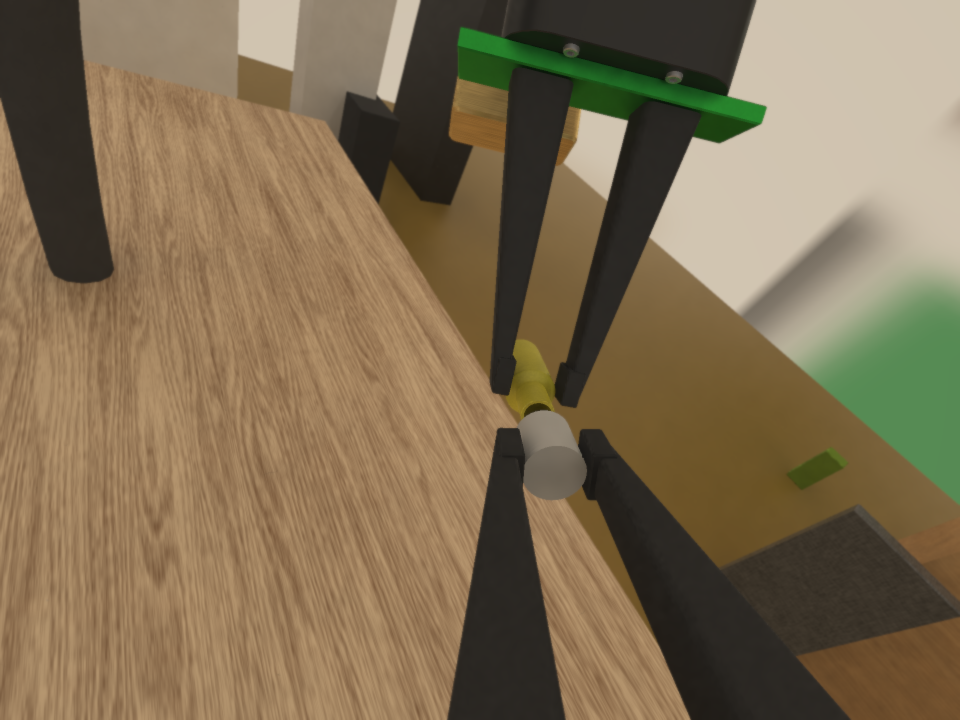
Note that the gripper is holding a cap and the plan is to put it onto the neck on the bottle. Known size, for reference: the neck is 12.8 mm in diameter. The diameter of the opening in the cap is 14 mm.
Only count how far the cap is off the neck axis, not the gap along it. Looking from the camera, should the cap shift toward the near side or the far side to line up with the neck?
Far side
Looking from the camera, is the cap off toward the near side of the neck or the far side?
Near side
